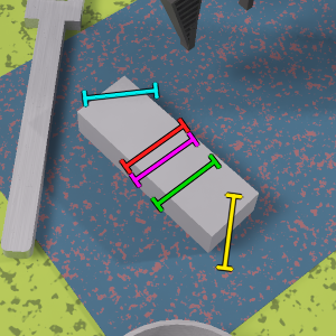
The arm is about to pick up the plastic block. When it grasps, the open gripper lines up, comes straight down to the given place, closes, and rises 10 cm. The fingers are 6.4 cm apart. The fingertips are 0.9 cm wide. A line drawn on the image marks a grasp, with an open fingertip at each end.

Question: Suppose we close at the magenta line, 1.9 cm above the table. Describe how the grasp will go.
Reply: It's held firmly, and lifts cleanly.
